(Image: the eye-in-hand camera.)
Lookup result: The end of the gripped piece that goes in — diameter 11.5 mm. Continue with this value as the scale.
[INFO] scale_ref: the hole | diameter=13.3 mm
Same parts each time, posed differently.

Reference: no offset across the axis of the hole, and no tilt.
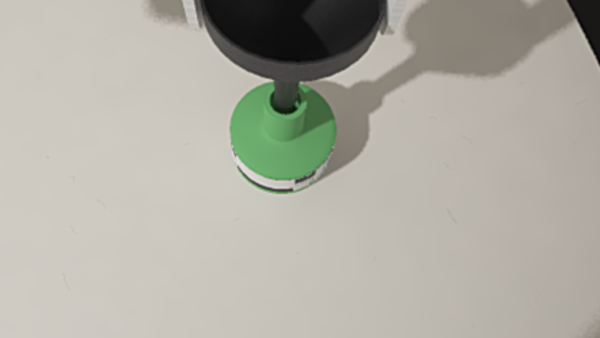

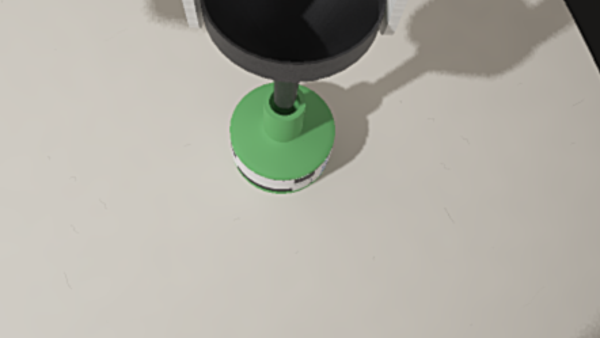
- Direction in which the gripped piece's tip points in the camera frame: [0.03, 0.52, 0.86]

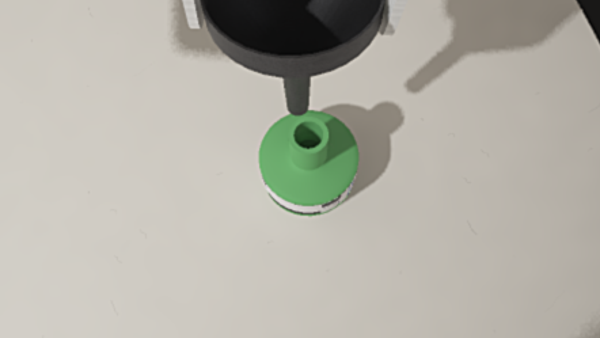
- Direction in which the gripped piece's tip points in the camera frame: [0.10, 0.57, 0.82]

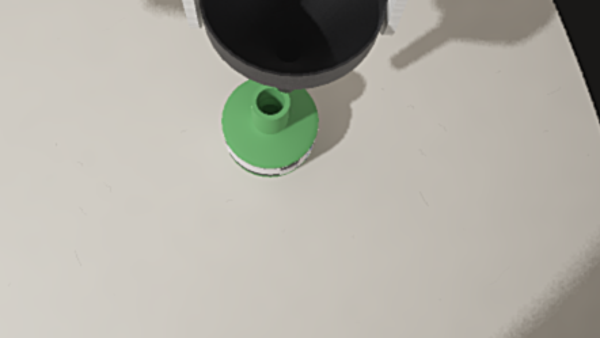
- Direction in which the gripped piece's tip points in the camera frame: [0.04, 0.41, 0.91]

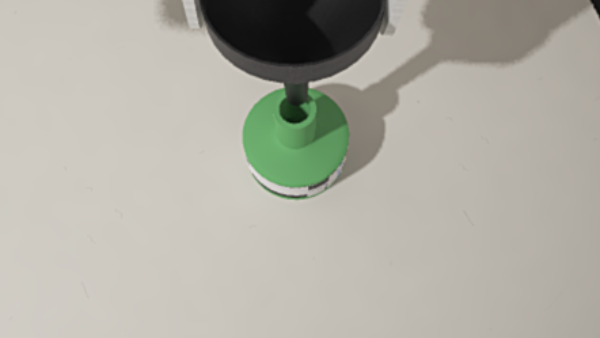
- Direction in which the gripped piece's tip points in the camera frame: [0.10, 0.50, 0.86]
